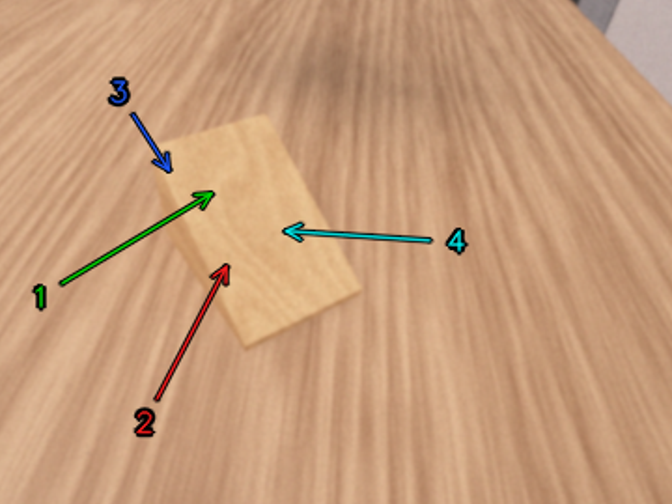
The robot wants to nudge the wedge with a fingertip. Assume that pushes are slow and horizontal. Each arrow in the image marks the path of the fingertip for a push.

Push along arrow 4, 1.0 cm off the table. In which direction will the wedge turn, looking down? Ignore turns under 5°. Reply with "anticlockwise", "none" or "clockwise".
clockwise
